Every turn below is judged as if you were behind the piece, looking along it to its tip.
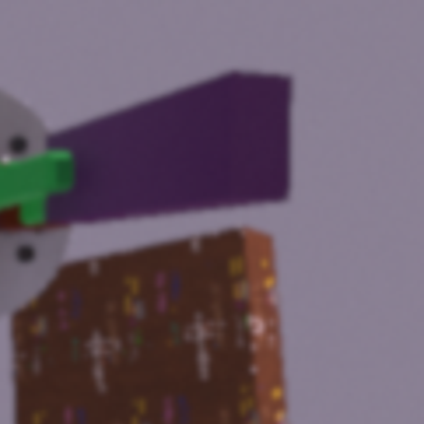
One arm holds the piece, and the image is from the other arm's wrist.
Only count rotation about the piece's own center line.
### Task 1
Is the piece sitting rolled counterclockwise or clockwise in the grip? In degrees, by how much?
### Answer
counterclockwise, 5°
